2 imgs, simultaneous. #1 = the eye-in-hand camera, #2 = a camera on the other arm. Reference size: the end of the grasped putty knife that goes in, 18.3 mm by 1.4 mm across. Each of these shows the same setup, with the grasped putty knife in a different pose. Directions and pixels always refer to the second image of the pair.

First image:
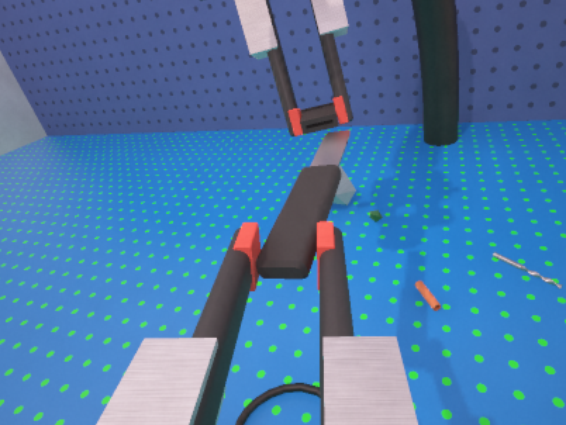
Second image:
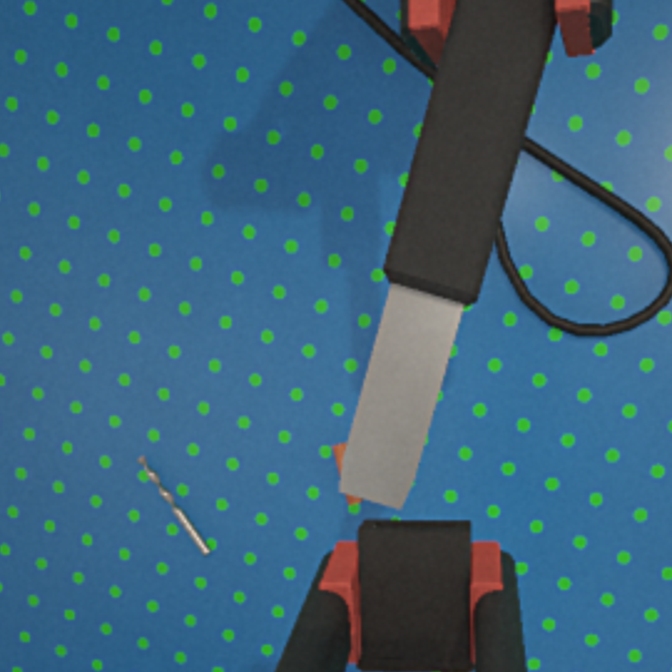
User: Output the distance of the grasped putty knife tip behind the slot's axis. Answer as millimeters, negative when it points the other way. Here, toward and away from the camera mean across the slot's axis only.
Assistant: 9.3

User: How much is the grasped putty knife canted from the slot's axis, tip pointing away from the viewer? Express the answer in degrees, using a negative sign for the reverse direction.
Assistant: -6

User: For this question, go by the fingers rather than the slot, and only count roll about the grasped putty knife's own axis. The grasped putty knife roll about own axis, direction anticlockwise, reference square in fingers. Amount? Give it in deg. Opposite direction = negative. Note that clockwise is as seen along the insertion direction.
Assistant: 13

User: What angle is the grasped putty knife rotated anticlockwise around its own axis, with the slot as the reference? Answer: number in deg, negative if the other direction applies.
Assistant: -1

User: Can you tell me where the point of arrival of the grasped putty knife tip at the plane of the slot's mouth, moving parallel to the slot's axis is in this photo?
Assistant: [370, 516]

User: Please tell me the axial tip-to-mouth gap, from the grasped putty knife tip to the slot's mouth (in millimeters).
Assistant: 4.1 mm

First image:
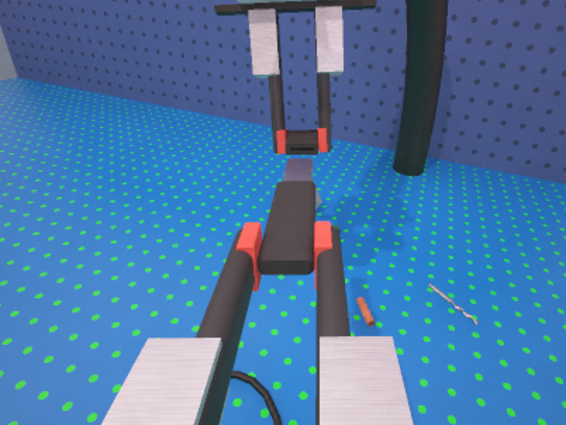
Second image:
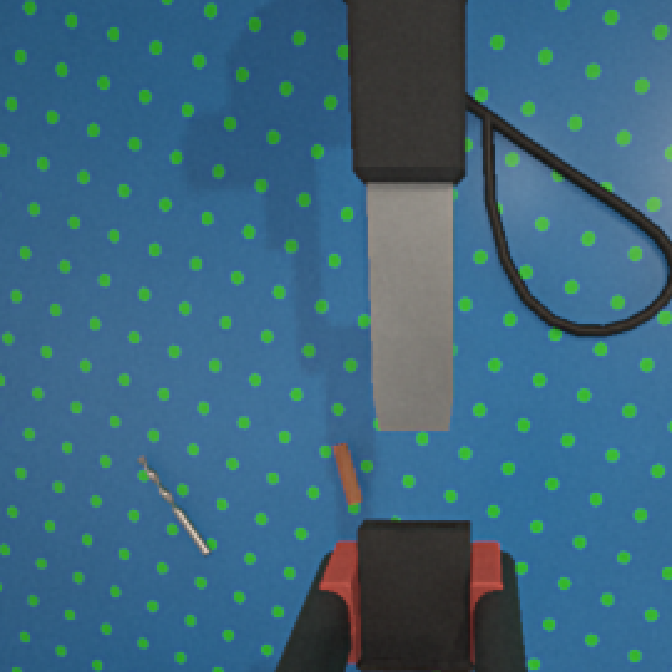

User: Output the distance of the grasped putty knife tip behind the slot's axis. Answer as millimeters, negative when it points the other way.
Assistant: 0.0

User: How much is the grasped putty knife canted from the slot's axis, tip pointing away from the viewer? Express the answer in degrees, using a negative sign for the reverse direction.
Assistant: 0

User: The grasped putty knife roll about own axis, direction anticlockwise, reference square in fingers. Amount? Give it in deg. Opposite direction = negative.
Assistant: 0

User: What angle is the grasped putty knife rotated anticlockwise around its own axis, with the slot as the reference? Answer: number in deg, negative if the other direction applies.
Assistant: 0

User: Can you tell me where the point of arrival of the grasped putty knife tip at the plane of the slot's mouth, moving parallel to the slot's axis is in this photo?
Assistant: [415, 525]

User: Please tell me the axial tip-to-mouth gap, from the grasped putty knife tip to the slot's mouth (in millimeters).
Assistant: 22.8 mm
